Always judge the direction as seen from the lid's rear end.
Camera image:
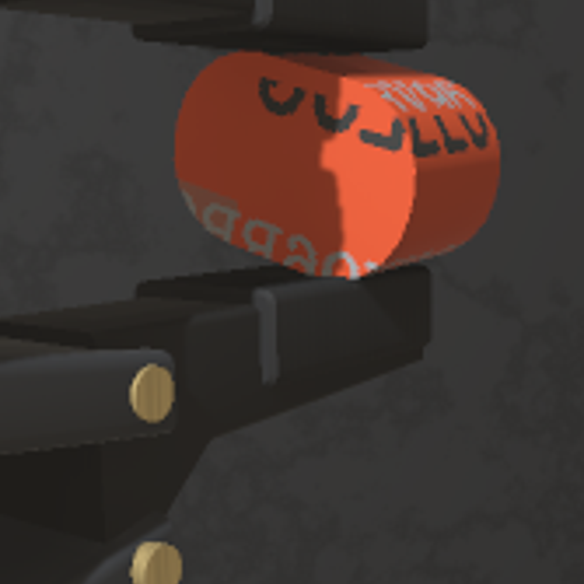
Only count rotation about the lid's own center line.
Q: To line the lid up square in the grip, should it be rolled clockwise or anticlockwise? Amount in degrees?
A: 16° anticlockwise

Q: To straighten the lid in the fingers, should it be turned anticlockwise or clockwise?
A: Anticlockwise
